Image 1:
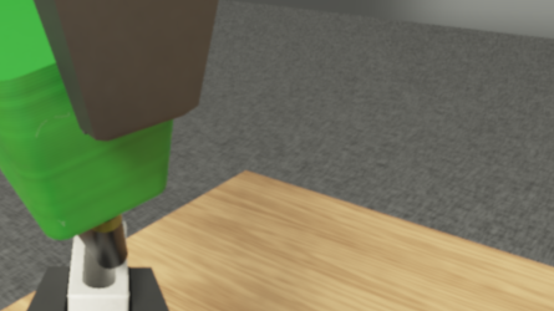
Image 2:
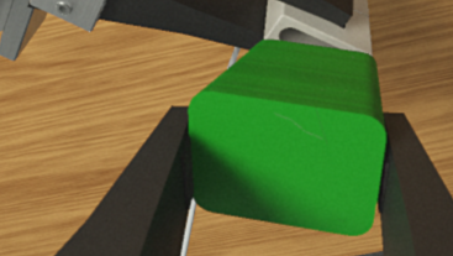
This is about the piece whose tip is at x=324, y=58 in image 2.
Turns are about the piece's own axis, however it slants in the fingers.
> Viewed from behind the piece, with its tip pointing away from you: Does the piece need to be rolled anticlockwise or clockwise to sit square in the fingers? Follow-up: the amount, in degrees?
Anticlockwise, 1.5°
